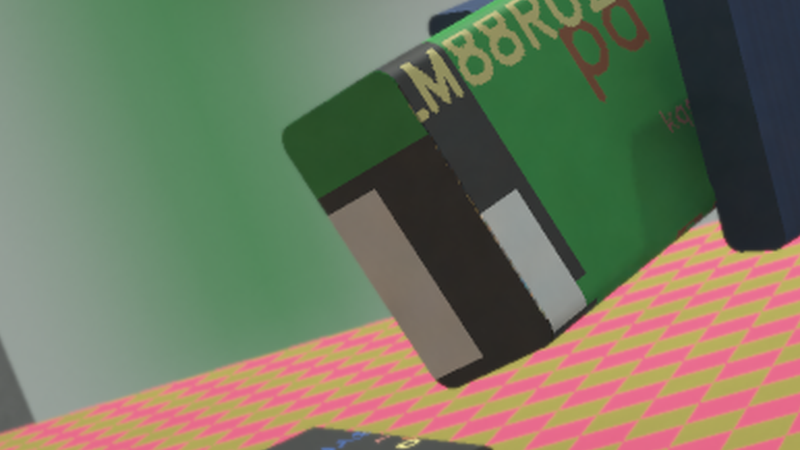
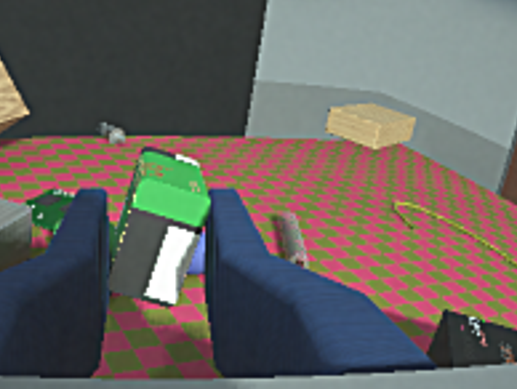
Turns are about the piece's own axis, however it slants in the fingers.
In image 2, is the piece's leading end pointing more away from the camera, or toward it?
Away

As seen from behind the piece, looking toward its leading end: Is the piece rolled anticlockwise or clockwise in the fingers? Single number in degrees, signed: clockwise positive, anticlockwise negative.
18

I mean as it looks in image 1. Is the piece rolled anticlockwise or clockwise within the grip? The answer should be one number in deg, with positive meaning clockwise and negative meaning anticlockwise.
-18

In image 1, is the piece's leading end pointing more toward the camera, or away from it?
Toward
